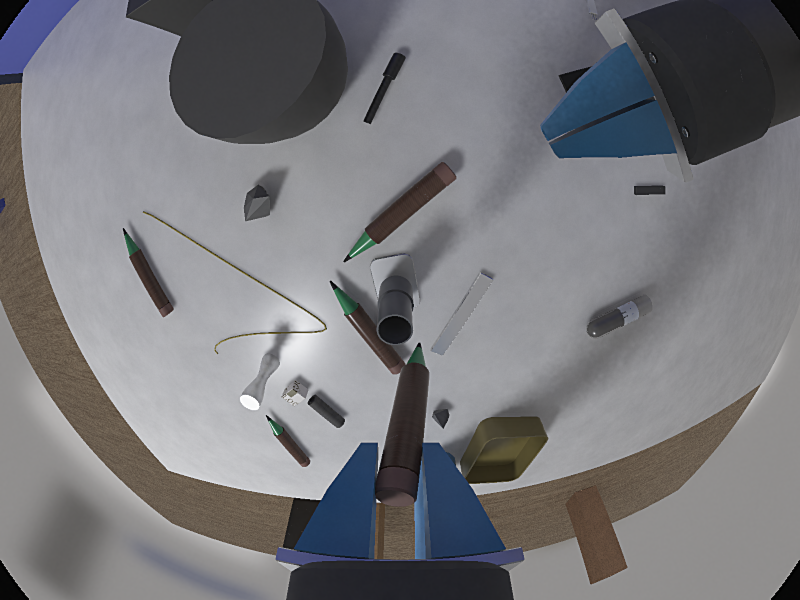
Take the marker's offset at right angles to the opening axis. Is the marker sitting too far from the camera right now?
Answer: Yes

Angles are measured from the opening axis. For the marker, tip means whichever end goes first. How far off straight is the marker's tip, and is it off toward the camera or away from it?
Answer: 2°, away from the camera

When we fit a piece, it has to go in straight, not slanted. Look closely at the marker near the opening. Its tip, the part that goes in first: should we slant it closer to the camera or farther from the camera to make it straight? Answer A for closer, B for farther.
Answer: A

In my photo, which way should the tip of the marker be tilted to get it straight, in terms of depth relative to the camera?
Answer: Toward the camera

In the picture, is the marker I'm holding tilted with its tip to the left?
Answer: No

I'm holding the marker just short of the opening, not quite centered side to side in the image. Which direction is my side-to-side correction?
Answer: Leftward.
